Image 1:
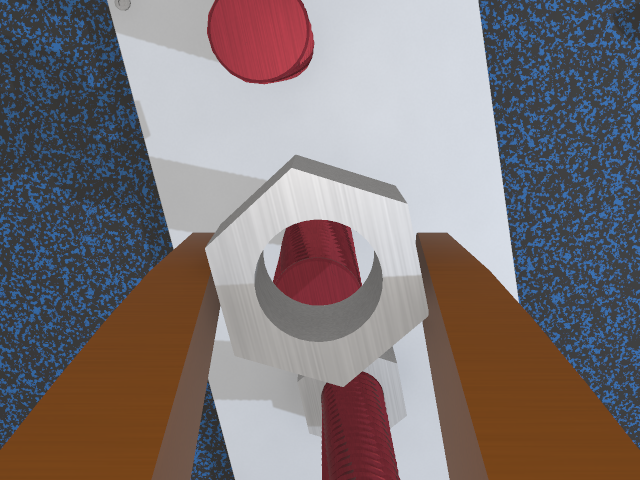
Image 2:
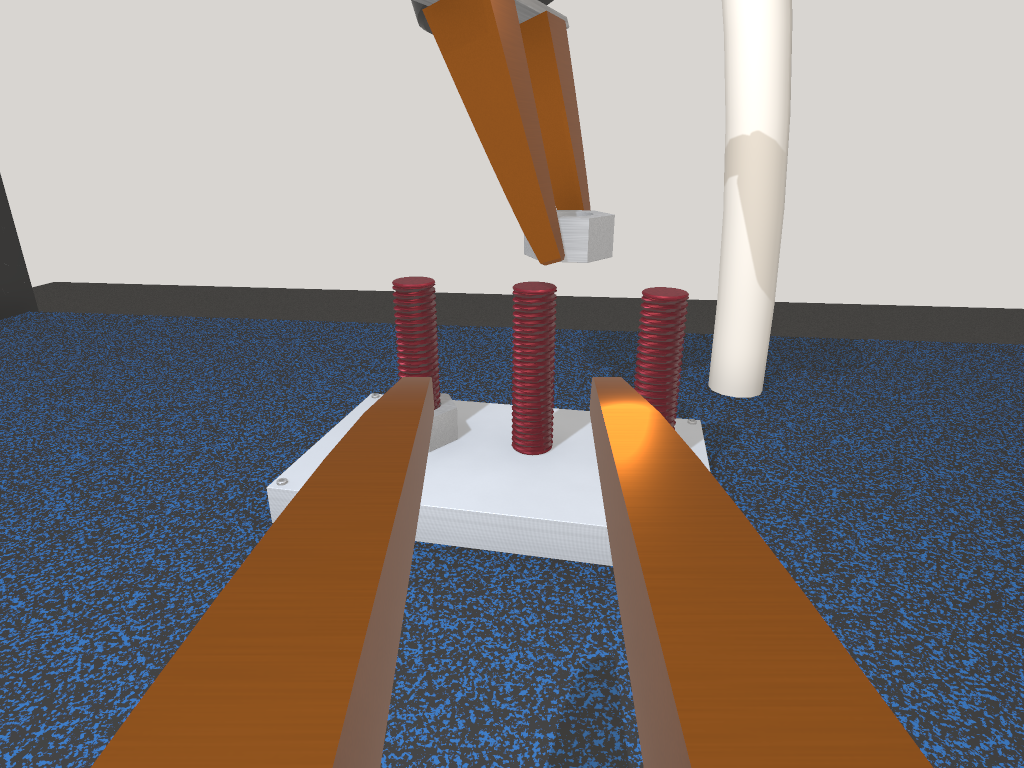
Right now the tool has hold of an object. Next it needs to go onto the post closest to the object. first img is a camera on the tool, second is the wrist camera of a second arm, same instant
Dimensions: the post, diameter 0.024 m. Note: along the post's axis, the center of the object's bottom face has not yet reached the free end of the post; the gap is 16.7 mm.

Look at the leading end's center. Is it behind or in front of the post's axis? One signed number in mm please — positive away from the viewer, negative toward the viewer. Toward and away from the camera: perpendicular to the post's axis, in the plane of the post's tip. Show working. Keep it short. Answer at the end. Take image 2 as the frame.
Image 2: leading end at (567, 255), post at (534, 285)
Image 1: leading end at (318, 253), post at (317, 302)
Let g be the gap along the axis, d the offset away from image 2's camera, and s the offset to the right in image 2
s ≈ 16.4 mm
In image 2 it looks 15.0 mm out along the axis: 0.98 g + 0.21 d - 0.01 s = 15.0
In image 1 it looks 0.2 mm across the axis (right is positive): -0.94 d - 0.34 s = 0.2
Solving: g = 16.8 mm, d = -6.1 mm
Answer: -6.1
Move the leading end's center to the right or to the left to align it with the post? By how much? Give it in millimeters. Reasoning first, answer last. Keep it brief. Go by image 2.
Leading end at (567, 255), post at (534, 285)
Gap along the axis ≈ 16.7 mm
Pushed straight on, it lands at (566, 288)
Its miss has a component of 31.8 px to the right
Scale that way ≈ 1.94 px/mm
Offset = 31.8 / 1.94 = 16.4 mm
Answer: left, 16.4 mm
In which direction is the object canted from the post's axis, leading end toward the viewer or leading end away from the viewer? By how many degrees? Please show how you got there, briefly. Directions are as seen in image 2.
If it were straight, the object would be seen about 81° from end-on
It's seen about 81° from end-on
Its back end leans 81 - 81 = 0°
Answer: 0°
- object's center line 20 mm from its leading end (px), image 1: (318, 281)
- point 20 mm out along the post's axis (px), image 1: (316, 333)
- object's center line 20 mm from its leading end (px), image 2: (568, 214)
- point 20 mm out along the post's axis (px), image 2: (535, 246)
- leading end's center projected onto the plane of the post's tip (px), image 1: (318, 235)
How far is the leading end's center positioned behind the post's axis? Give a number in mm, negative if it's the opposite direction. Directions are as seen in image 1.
-17.5
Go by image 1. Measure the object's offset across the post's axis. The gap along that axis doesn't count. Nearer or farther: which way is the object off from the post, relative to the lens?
Nearer
